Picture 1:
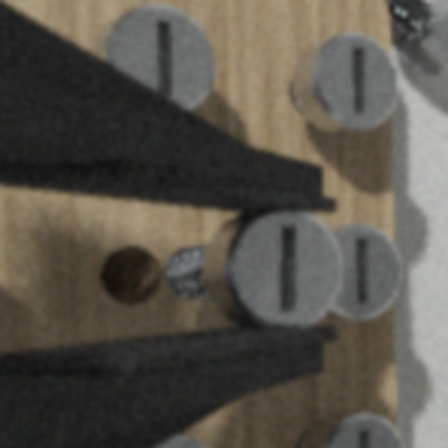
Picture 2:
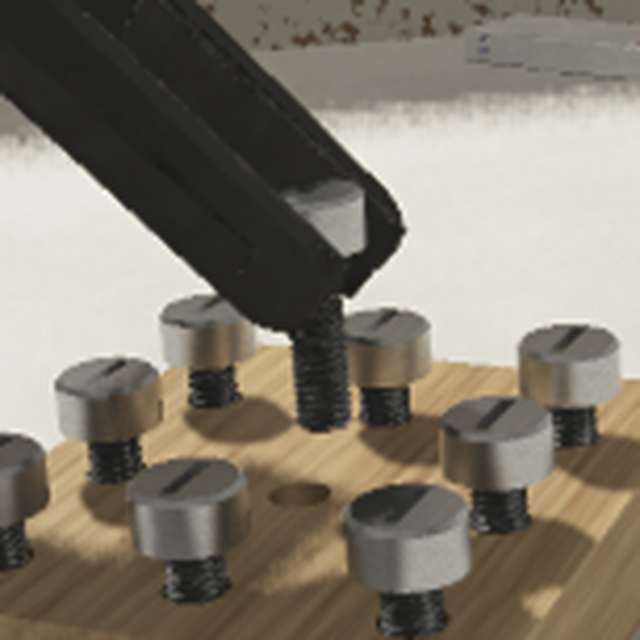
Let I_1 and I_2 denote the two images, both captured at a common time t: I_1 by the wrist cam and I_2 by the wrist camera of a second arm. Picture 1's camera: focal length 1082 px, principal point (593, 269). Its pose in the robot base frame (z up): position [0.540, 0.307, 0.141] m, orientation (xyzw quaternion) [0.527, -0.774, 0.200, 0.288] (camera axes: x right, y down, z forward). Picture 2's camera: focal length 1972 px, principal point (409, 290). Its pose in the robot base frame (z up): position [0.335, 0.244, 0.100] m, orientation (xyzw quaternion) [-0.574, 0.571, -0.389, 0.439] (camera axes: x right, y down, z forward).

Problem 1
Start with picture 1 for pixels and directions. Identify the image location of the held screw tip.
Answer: (190, 273)
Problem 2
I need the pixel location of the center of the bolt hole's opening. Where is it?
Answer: (131, 275)
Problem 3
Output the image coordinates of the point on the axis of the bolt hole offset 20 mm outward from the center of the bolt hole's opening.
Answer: (200, 274)
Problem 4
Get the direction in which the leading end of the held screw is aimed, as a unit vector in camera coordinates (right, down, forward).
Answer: [-0.64, 0.02, 0.76]
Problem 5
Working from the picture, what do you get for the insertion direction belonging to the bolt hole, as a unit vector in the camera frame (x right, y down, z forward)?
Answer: [-0.66, 0.01, 0.75]
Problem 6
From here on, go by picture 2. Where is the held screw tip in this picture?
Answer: (324, 423)
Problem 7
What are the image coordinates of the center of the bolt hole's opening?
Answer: (300, 494)
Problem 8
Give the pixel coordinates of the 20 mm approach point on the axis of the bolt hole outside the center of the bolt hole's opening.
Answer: (286, 313)
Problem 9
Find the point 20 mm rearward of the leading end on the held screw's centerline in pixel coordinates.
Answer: (309, 236)
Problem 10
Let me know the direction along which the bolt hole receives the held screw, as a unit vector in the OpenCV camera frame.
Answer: [0.06, 0.95, 0.31]
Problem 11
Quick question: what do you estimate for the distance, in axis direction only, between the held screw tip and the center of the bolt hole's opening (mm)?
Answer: 8.3 mm
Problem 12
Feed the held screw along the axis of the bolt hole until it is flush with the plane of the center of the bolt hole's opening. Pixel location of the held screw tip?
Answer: (330, 497)
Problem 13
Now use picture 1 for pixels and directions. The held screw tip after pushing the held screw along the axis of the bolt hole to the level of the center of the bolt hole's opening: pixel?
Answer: (163, 273)
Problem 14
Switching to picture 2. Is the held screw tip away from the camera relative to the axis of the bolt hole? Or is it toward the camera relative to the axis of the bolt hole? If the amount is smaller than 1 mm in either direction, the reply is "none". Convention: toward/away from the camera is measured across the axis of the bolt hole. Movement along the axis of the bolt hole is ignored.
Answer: toward
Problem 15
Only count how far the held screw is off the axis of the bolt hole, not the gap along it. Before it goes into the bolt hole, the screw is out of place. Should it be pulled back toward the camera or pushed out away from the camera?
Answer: Pushed out
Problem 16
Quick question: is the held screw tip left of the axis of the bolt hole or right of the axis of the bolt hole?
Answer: right
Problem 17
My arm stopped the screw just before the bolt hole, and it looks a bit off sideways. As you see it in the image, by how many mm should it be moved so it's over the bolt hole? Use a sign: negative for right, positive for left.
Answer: +3.1 mm
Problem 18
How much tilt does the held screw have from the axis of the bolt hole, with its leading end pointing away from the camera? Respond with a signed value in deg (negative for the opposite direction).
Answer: -1
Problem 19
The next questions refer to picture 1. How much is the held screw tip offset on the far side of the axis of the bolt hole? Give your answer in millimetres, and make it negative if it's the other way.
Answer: 3.5
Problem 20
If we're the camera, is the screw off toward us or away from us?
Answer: away from us
